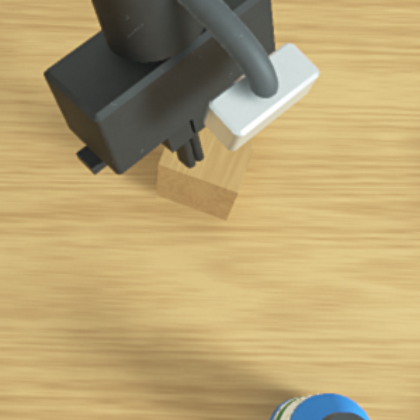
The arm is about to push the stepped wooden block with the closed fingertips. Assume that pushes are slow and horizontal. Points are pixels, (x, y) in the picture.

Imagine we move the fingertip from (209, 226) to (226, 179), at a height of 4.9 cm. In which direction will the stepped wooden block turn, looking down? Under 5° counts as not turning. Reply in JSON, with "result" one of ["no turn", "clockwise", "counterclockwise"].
{"result": "counterclockwise"}
